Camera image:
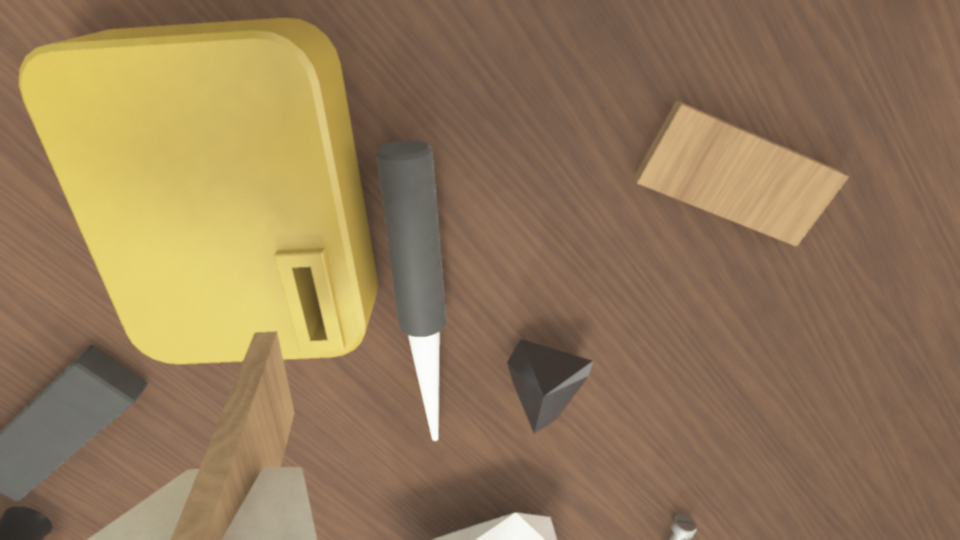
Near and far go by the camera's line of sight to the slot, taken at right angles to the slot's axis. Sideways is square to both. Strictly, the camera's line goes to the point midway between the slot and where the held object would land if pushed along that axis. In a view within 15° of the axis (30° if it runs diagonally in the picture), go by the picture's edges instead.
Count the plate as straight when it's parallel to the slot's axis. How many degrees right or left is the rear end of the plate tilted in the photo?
5° right.
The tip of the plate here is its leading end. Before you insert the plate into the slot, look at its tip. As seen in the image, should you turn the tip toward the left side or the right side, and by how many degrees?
The right side, 5 degrees
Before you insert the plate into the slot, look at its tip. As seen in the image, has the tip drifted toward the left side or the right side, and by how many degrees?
The left side, 5 degrees
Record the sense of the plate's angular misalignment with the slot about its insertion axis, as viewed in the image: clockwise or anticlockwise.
clockwise
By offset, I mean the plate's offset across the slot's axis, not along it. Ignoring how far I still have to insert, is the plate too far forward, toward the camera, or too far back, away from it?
It's too far forward.
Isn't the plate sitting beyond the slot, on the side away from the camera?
No
